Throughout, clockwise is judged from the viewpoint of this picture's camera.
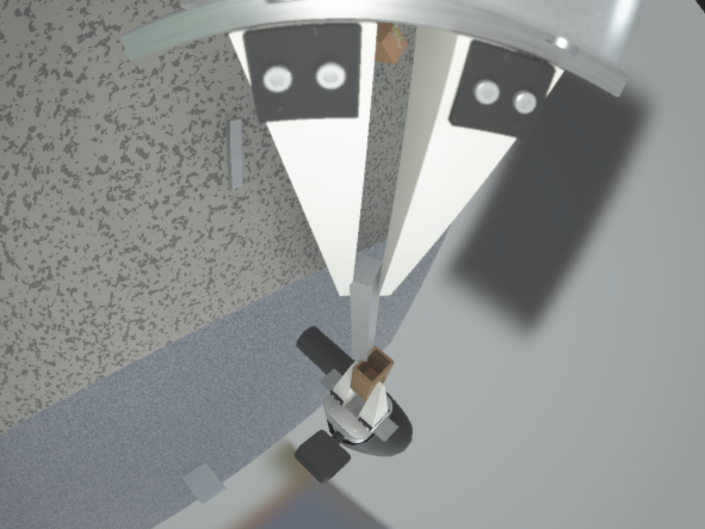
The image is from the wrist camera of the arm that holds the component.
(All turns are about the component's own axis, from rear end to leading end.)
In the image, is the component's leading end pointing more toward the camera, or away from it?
Away

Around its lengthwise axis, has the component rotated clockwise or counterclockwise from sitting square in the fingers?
Clockwise
